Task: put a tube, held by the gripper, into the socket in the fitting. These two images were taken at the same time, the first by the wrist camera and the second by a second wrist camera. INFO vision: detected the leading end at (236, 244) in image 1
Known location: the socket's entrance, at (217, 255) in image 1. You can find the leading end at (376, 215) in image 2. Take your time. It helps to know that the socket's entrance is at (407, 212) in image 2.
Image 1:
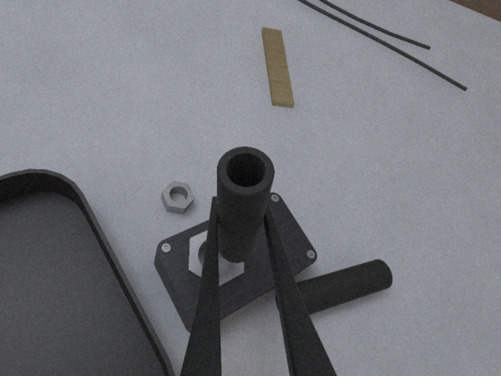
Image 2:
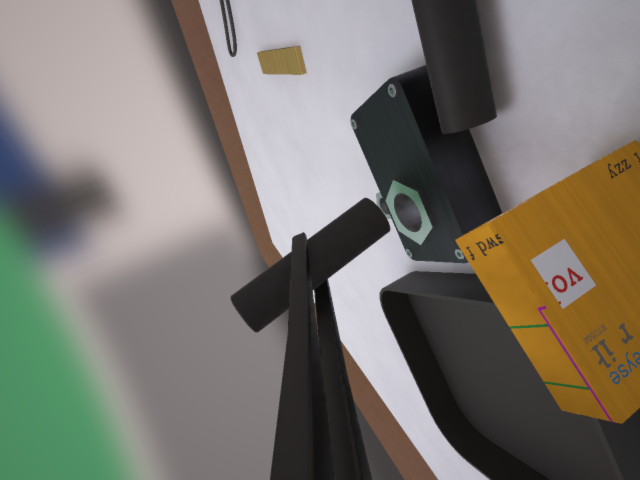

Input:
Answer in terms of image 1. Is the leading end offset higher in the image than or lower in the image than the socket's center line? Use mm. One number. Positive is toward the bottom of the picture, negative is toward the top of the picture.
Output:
-1

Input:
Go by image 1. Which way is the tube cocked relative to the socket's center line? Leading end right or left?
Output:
right

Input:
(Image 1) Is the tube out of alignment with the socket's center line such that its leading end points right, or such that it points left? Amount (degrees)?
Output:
right, 12 degrees

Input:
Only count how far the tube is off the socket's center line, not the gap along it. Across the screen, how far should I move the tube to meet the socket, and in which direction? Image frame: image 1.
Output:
7 mm to the left

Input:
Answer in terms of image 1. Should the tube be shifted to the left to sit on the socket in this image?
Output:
Yes

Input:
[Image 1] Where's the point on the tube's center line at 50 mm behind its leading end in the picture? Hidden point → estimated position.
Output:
(241, 206)

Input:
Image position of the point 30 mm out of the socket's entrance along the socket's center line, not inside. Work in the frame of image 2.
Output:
(360, 236)

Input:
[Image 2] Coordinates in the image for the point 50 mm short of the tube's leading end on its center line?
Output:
(296, 274)

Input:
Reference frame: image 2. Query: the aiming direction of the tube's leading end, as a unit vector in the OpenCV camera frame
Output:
[0.79, -0.59, 0.16]

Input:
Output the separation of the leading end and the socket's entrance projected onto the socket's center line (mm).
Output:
19 mm

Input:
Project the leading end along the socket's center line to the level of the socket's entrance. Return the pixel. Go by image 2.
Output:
(405, 200)

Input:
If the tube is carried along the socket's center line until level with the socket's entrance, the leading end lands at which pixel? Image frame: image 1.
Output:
(229, 254)

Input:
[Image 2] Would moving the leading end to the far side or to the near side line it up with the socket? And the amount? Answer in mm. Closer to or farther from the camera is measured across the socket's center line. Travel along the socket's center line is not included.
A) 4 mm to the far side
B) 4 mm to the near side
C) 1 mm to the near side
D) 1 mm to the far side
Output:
A

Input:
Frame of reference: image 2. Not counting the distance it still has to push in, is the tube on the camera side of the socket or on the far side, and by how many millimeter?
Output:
On the camera side, 4 mm.
